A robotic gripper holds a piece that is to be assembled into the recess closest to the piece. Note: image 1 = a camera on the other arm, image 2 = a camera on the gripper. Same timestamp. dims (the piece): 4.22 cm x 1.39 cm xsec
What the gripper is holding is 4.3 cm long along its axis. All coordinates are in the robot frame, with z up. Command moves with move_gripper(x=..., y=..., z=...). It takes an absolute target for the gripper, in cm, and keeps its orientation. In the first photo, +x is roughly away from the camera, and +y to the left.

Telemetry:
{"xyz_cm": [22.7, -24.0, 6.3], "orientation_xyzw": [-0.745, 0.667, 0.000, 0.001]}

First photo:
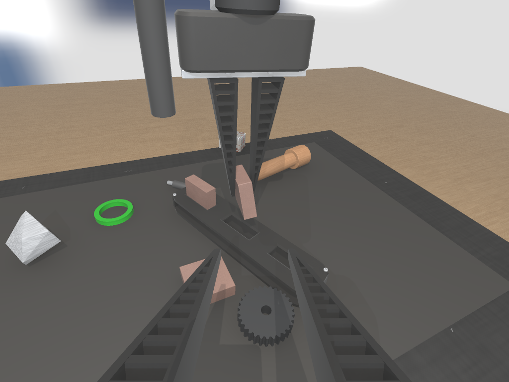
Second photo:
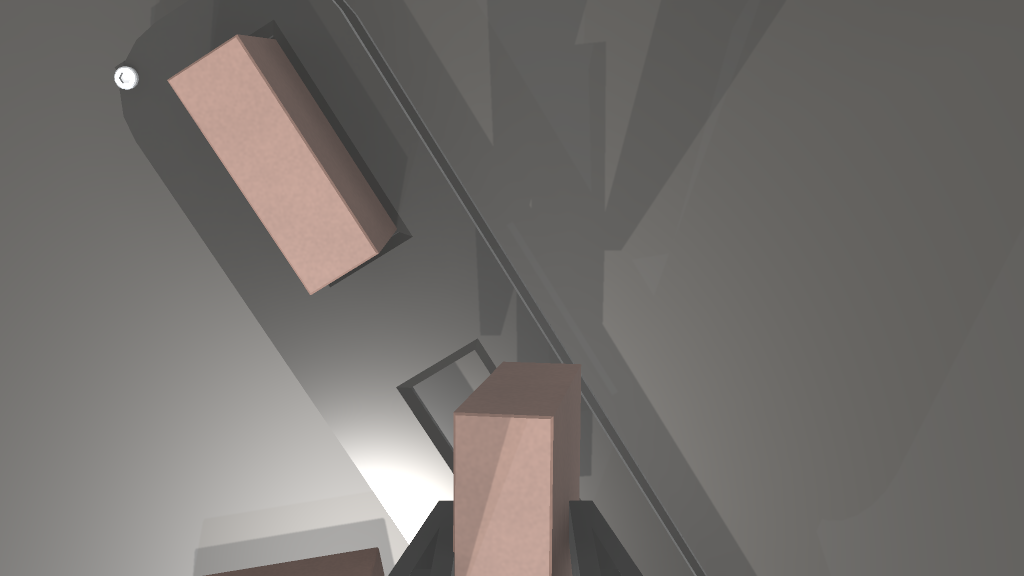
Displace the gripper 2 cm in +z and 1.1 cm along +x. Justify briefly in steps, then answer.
Now at [22.7, -24.0, 6.3]
Move by [1.1, 0.0, 2.0]
x: 22.7 + 1.1 = 23.8
y: -24.0 + 0.0 = -24.0
z: 6.3 + 2.0 = 8.3
=> move_gripper(x=23.8, y=-24.0, z=8.3)
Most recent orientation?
[-0.745, 0.667, 0.000, 0.001]
